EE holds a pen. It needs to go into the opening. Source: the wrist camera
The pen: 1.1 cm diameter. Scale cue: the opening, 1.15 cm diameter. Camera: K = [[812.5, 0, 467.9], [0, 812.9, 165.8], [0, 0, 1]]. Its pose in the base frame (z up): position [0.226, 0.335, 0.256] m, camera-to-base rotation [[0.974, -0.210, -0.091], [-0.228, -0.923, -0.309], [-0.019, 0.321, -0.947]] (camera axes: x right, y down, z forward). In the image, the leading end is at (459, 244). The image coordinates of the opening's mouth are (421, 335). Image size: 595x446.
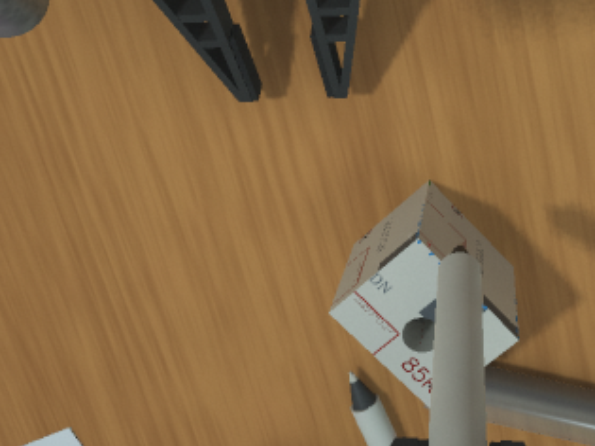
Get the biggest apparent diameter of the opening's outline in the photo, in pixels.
39
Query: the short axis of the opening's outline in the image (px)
34
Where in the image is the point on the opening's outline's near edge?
(423, 317)
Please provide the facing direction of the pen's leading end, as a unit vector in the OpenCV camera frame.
[0.00, -0.41, 0.91]
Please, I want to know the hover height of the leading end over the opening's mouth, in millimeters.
7.3
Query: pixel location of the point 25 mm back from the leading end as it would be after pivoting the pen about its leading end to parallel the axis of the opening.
(456, 287)
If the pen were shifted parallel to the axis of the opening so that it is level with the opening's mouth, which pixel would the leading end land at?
(460, 233)
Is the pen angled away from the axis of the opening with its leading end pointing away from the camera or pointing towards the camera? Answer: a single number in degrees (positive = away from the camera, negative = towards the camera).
-5
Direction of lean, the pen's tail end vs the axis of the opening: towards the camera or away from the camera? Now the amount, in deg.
5° away
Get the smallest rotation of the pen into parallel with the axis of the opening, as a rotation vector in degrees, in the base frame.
[-6, 0, 0]
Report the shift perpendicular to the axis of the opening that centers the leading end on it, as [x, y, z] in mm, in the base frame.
[-18.5, -28.7, 0.0]
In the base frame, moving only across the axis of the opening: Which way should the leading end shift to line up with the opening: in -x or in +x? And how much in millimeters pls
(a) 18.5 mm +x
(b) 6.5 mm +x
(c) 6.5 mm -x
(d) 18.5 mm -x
d
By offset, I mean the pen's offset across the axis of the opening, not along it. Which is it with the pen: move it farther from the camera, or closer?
Move it farther from the camera, 33.2 mm.
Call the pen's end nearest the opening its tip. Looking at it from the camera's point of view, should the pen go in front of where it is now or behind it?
behind
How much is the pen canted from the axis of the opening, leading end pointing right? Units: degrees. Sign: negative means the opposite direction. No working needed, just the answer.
-2
